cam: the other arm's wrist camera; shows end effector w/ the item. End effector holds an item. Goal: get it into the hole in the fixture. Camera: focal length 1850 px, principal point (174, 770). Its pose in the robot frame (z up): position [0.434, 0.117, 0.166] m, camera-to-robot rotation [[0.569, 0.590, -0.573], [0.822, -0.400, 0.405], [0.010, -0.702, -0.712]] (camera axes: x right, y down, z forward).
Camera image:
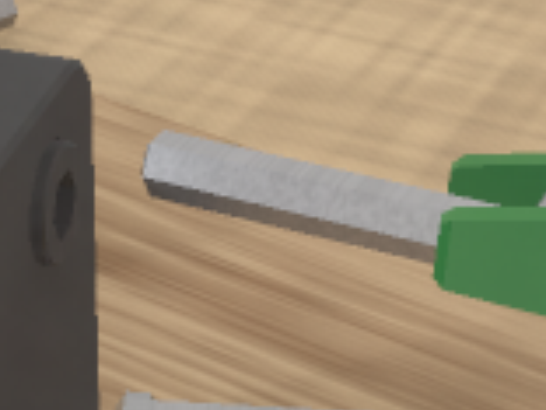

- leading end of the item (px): (153, 162)
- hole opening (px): (64, 205)
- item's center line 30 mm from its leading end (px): (399, 219)
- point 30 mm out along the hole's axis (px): (316, 244)
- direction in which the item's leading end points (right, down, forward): [-0.90, -0.31, 0.31]
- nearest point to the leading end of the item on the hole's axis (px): (145, 217)
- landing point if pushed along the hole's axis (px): (72, 150)
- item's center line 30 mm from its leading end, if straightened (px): (411, 201)
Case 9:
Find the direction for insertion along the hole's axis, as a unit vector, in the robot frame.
[-0.78, -0.63, 0.00]
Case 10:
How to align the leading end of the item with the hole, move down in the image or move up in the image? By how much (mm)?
down, 6.1 mm
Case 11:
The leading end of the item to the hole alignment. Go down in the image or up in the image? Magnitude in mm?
down, 6.1 mm
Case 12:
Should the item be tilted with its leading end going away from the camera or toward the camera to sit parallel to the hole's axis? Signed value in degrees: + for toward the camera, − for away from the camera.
9
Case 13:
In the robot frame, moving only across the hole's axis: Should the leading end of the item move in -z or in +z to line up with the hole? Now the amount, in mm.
-z, 5.1 mm
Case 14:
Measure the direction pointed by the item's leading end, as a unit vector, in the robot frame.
[-0.87, -0.49, -0.01]
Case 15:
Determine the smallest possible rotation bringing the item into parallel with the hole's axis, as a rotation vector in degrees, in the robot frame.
[-1, 1, 10]
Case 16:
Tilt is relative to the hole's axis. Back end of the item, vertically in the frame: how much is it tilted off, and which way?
4°, down
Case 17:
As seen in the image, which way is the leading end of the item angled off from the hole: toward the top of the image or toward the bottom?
top
